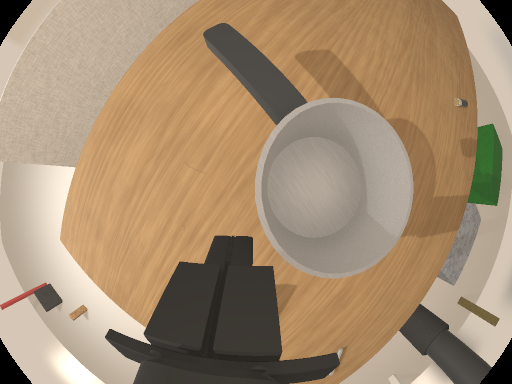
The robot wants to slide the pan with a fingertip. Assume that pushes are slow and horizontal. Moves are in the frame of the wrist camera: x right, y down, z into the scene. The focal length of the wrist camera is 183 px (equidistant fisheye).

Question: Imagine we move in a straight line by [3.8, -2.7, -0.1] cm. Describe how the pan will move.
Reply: It slides along with almost no turn.

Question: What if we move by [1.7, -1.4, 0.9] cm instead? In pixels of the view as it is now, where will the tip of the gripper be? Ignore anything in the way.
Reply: [257, 228]

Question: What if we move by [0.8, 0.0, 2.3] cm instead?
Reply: [247, 240]

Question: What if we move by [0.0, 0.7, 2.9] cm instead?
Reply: [237, 246]

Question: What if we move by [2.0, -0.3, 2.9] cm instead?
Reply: [260, 236]
